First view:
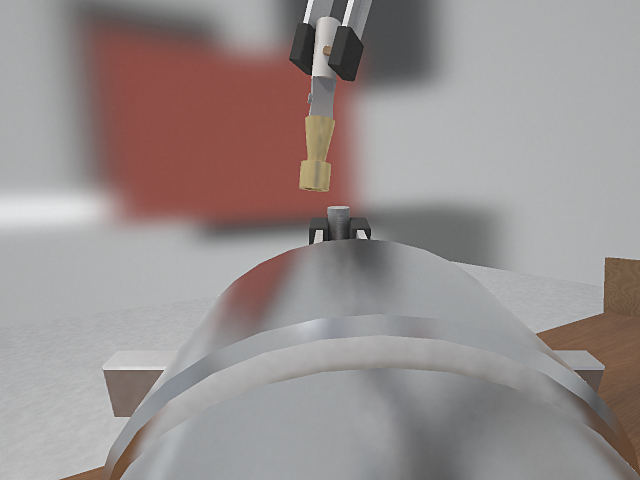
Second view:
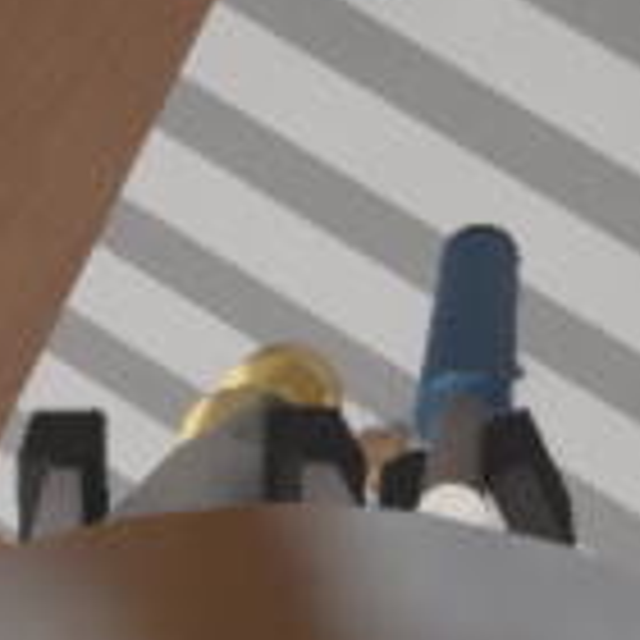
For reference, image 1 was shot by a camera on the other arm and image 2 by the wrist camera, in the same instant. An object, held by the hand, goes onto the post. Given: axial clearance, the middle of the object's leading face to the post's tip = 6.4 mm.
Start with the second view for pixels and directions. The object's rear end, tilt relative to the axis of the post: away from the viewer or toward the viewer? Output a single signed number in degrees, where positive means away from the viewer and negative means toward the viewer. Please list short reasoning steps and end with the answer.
If it were straight, the object would be seen about 25° from end-on
It's seen about 13° from end-on
Its rear end leans 25 - 13 = 12° toward the viewer, so its leading end points away from the viewer
Answer: -12

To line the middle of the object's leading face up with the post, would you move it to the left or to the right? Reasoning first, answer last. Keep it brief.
Leading end at [287, 398], post at [452, 514]
Gap along the axis ≈ 6.4 mm
Pushed straight on, it lands at [293, 382]
Its miss has a component of 184.1 px to the left
Scale that way ≈ 6.17 px/mm
Offset = 184.1 / 6.17 = 29.8 mm
Answer: Right

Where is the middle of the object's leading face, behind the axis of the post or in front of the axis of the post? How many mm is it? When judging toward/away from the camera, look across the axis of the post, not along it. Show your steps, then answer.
The second view: leading end at [287, 398], post at [452, 514]
The first view: leading end at [313, 189], post at [338, 207]
Let g be the gap along the axis, d the offset away from the second view's camera, and s the offset to the right in the second view
s ≈ -29.8 mm
In the second view it looks -15.7 mm out along the axis: 0.46 g + 0.88 d + 0.11 s = -15.7
In the first view it looks 10.8 mm out along the axis: 0.99 g - 0.12 d - 0.08 s = 10.8
Solving: g = 6.4 mm, d = -17.5 mm
Answer: 17.5 mm in front

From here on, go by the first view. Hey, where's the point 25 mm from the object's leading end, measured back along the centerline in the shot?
[317, 147]

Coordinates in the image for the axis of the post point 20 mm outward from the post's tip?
[338, 166]

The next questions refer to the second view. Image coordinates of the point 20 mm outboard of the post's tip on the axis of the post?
[445, 574]

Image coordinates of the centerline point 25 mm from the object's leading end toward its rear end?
[264, 429]

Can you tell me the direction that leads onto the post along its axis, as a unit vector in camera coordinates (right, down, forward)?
[0.23, -0.48, 0.85]

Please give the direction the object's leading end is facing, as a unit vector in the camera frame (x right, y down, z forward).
[0.23, -0.27, 0.93]

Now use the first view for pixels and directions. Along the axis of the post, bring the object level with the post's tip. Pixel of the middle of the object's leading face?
[314, 200]
